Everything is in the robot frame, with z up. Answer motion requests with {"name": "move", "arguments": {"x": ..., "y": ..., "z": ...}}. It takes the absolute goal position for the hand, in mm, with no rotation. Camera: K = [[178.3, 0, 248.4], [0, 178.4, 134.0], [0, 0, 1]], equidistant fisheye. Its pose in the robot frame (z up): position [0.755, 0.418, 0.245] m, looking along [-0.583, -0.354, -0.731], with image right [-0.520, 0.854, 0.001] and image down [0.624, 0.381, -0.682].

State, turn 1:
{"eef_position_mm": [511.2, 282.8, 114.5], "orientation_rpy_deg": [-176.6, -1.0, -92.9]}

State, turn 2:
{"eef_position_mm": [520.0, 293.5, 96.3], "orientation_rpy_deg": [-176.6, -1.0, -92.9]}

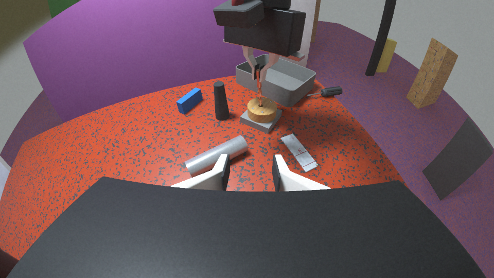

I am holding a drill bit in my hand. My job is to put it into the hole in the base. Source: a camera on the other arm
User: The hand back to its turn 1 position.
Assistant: {"name": "move", "arguments": {"x": 511.2, "y": 282.8, "z": 114.5}}

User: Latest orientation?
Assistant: [-176.6, -1.0, -92.9]
